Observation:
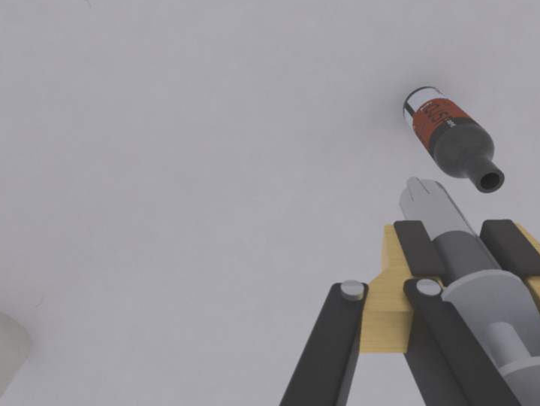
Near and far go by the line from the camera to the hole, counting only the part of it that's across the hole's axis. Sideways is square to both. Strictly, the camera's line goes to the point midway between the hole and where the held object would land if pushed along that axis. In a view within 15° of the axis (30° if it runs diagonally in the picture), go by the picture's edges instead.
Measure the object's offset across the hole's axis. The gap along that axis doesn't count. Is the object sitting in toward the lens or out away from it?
in
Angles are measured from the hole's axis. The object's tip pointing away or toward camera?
away
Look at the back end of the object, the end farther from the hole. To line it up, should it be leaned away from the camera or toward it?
Away
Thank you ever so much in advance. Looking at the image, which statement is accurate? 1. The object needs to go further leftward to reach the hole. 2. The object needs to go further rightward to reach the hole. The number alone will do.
2
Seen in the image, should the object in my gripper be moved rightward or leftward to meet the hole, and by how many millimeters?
Rightward, 21 mm
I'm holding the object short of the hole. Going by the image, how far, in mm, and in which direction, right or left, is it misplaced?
21 mm, left
